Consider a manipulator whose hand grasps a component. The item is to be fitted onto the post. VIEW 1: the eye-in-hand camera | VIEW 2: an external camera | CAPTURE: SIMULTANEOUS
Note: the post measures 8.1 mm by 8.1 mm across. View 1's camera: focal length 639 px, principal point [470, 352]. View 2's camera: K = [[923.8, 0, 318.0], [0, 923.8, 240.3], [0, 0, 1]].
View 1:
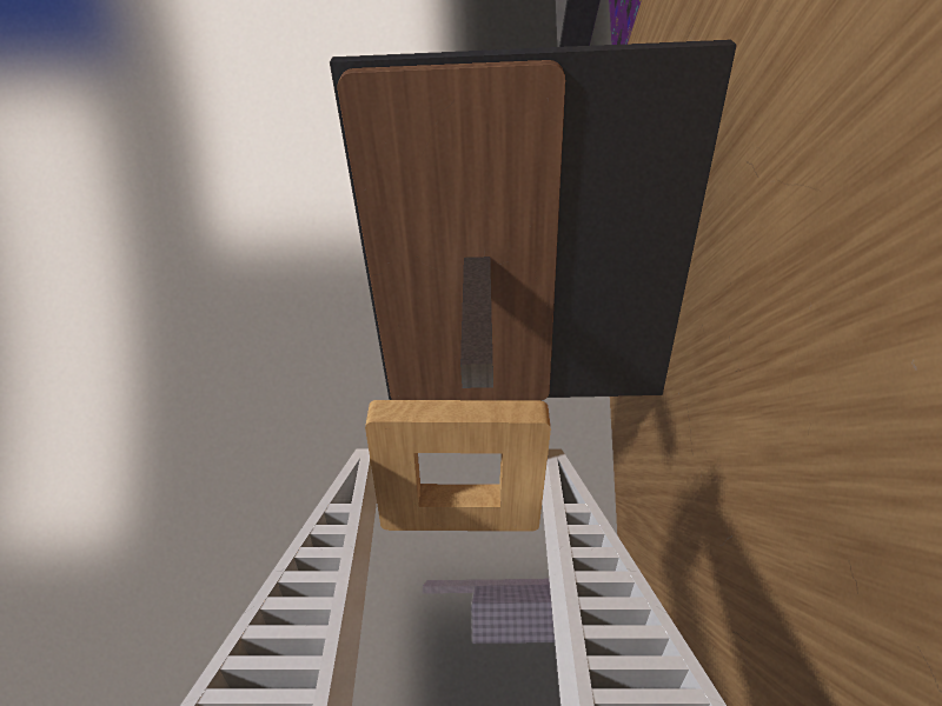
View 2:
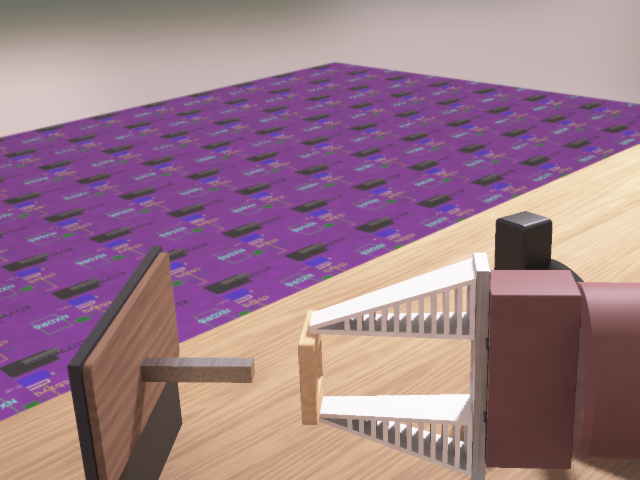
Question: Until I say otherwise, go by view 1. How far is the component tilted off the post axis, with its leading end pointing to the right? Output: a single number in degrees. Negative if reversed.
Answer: 0.0

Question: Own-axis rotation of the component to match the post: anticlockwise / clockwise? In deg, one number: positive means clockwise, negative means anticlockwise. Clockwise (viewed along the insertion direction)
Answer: -2.4

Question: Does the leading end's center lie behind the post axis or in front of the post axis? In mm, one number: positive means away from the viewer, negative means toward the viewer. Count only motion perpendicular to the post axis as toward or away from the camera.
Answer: 3.6

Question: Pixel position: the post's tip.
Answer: [477, 376]

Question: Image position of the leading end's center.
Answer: [459, 458]

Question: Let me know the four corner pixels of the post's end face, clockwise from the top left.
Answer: [460, 364], [493, 363], [493, 387], [462, 388]

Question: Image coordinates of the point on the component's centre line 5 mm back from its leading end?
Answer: [459, 475]

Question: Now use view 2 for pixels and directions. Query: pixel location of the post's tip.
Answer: [253, 370]

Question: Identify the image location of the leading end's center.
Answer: [304, 366]

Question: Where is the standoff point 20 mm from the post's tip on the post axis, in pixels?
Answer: [297, 370]

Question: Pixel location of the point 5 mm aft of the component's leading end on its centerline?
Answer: [316, 366]

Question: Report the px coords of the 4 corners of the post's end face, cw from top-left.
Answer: [253, 357], [255, 373], [252, 382], [250, 366]

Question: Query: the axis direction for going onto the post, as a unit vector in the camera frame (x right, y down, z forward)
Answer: [-0.99, 0.01, 0.11]

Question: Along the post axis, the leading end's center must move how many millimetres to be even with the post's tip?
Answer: 23.8 mm

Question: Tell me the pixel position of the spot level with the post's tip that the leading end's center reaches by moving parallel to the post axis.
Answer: [251, 365]

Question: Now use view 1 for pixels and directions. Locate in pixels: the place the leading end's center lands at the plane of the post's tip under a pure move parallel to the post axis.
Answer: [461, 386]
